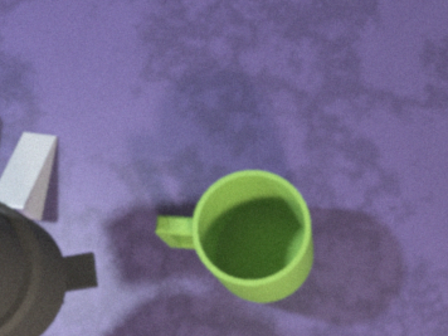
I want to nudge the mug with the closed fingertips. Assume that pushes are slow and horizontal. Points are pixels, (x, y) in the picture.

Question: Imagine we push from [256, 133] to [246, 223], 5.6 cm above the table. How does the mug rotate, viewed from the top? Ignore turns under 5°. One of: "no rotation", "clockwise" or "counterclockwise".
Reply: no rotation
